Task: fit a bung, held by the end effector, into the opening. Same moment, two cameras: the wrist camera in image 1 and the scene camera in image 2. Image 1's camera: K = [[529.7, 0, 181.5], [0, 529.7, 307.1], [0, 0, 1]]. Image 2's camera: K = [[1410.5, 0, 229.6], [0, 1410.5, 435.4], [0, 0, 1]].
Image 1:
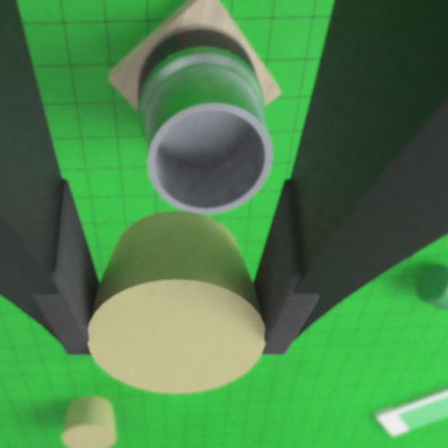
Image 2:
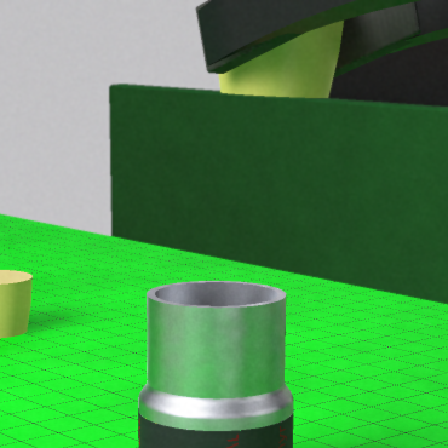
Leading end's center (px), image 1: [176, 262]
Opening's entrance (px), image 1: [210, 163]
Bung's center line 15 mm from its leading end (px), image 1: [176, 312]
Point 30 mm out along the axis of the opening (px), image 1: [221, 225]
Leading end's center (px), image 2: [274, 95]
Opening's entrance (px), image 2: [216, 293]
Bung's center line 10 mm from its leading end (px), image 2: [276, 55]
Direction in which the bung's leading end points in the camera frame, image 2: [-0.05, 0.97, 0.26]
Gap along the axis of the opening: 52 mm
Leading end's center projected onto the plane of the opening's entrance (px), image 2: [271, 292]
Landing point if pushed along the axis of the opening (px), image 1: [166, 140]
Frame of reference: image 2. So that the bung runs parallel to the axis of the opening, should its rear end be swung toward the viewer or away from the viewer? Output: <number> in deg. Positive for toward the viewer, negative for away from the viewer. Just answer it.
2
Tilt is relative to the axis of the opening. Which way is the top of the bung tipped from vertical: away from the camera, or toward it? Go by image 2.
away
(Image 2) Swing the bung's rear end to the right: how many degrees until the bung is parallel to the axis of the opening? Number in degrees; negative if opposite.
-2
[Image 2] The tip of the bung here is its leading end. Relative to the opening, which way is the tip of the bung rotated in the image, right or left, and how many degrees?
Left, 2 degrees
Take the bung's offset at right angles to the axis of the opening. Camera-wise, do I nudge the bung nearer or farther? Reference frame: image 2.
nearer
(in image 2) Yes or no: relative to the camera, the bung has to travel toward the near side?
Yes
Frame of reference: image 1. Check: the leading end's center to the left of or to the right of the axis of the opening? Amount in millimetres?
12 mm left
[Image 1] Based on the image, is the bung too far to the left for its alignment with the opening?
Yes
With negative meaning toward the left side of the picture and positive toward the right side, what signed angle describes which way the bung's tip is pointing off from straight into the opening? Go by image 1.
+3°
